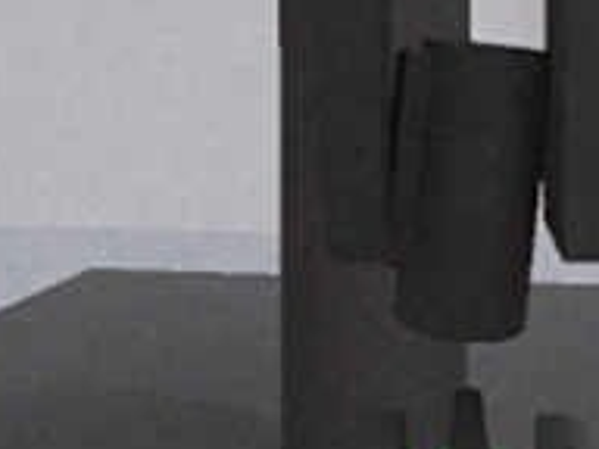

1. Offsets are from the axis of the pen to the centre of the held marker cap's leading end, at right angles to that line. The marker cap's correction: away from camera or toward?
Toward the camera.
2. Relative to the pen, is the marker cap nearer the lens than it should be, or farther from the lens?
Farther
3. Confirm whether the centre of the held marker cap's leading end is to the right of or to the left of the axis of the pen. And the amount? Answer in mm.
Left, 1.0 mm
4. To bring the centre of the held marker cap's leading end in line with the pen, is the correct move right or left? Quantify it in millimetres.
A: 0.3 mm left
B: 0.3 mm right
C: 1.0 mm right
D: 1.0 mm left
C
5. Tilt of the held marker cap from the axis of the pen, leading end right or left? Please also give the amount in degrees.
Left, 6°
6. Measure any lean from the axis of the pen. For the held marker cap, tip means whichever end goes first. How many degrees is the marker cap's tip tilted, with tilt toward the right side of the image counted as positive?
-6°
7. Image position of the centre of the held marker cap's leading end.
[458, 320]
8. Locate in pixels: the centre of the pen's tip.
[468, 392]
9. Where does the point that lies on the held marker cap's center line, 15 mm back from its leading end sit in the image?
[475, 176]
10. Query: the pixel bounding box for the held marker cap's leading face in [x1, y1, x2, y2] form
[392, 299, 524, 344]
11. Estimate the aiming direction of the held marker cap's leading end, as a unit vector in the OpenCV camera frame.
[-0.11, 0.99, 0.01]
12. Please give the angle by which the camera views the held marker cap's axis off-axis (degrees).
72°
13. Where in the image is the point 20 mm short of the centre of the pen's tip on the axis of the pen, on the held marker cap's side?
[468, 196]
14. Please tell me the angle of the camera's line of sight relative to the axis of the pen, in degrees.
69°
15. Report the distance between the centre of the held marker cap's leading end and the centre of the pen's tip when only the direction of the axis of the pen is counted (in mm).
6.9 mm
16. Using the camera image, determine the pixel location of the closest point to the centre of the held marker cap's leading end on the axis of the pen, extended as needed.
[468, 324]
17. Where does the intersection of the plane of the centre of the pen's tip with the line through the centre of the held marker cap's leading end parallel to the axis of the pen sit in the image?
[458, 387]
